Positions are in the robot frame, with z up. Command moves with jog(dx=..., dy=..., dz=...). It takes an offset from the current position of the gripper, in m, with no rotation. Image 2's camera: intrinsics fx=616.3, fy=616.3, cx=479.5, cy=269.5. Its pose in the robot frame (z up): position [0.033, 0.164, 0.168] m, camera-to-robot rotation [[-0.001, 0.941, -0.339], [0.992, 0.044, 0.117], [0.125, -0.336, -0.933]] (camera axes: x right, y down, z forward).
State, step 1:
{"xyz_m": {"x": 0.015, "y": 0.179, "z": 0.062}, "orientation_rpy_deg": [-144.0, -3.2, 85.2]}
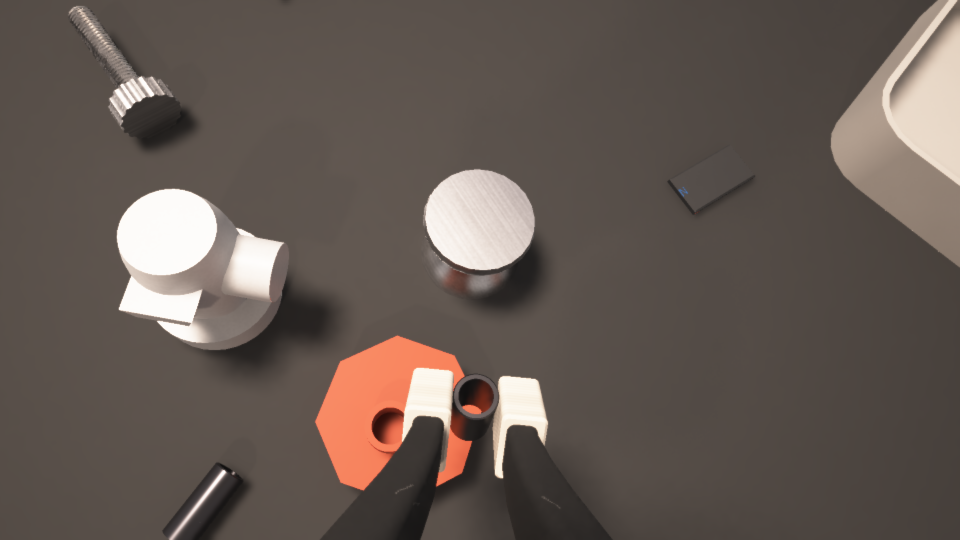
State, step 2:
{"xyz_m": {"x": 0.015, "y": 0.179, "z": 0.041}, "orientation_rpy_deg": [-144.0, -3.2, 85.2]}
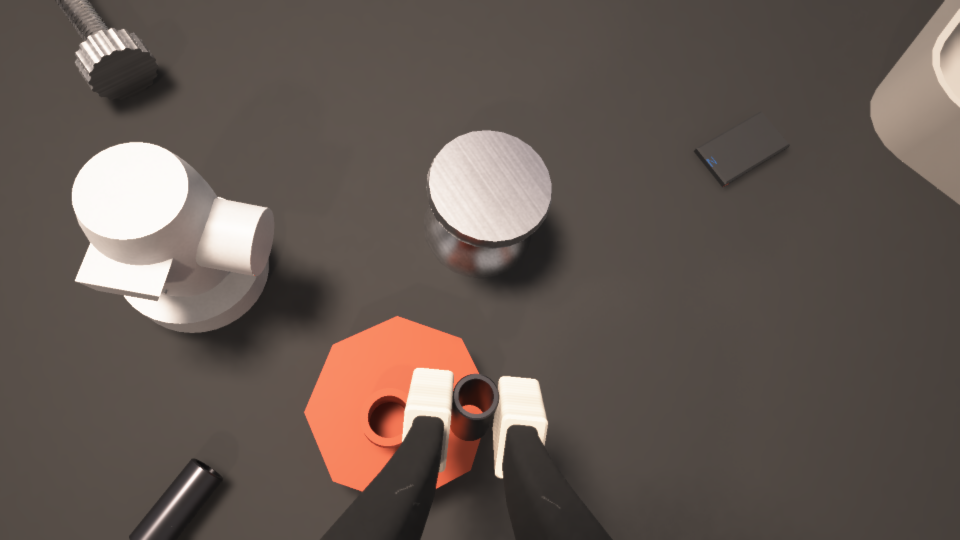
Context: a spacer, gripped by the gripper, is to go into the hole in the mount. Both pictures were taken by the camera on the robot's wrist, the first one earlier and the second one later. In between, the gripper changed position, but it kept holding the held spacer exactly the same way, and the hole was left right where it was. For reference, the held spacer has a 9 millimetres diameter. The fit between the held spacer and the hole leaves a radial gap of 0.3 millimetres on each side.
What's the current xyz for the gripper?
{"x": 0.015, "y": 0.179, "z": 0.041}

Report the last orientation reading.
[-144.0, -3.2, 85.2]

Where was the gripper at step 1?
{"x": 0.015, "y": 0.179, "z": 0.062}

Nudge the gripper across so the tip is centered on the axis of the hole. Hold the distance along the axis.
jog(dx=-0.002, dy=-0.018, dz=0.000)

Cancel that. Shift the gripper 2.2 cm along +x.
jog(dx=0.022, dy=0.000, dz=0.000)
